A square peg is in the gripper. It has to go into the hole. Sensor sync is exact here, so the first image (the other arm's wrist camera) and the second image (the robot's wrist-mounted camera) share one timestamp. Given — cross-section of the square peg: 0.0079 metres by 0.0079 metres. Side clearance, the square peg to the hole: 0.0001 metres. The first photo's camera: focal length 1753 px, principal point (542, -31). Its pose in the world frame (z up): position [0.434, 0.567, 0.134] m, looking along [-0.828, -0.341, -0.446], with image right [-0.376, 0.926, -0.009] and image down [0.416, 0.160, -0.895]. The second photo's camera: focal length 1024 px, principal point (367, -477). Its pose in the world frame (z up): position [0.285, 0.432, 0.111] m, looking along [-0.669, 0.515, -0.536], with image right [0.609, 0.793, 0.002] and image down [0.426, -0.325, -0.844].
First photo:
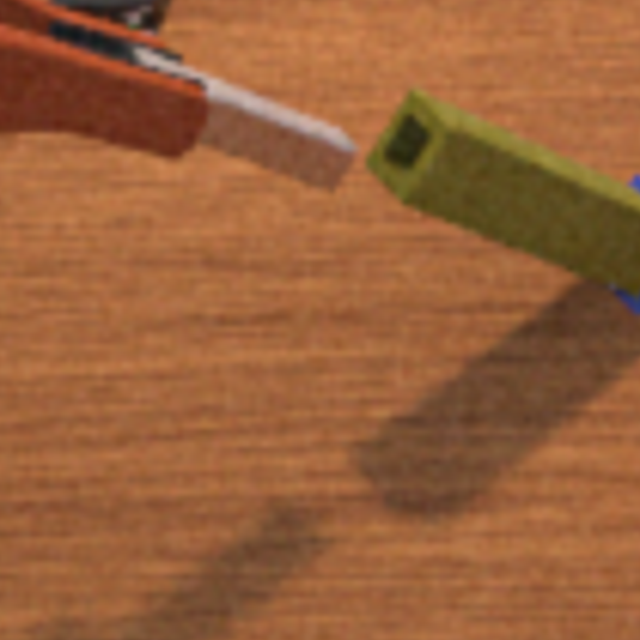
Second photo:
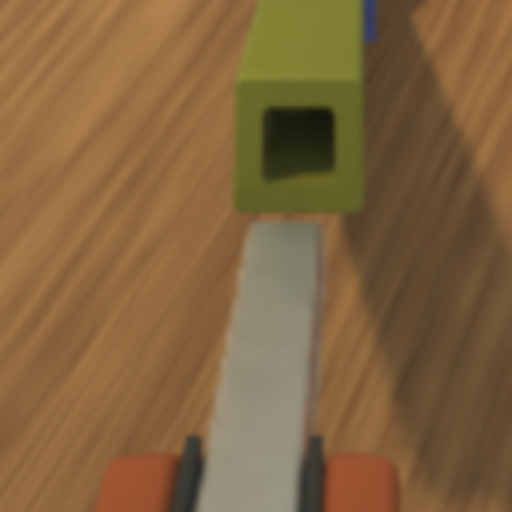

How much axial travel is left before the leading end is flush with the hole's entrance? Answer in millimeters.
9.5 mm

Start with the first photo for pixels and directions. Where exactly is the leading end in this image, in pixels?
(334, 160)

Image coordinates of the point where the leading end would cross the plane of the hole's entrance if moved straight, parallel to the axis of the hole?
(381, 179)

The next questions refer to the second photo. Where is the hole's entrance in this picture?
(298, 145)

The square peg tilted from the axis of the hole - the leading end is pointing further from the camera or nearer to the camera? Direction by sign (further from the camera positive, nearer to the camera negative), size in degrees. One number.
-1

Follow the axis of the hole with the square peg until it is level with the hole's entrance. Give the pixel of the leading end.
(292, 210)

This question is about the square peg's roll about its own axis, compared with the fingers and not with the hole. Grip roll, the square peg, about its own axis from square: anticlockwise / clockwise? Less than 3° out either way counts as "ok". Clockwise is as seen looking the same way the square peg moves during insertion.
ok

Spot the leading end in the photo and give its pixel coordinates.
(285, 263)

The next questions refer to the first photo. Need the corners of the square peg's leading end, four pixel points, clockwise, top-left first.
(337, 126), (359, 150), (331, 195), (310, 170)

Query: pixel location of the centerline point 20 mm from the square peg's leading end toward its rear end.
(226, 118)

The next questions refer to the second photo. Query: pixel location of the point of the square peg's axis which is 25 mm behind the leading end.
(259, 466)

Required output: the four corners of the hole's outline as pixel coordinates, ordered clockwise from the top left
(261, 106), (335, 106), (335, 184), (260, 185)

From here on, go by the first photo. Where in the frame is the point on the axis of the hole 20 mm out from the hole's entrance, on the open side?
(305, 101)

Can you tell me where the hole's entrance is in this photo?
(406, 145)

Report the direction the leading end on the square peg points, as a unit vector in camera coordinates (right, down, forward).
[0.69, 0.37, 0.63]

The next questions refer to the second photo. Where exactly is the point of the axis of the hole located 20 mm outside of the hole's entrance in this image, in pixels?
(284, 253)

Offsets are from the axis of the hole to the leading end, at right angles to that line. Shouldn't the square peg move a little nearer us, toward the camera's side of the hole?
Yes
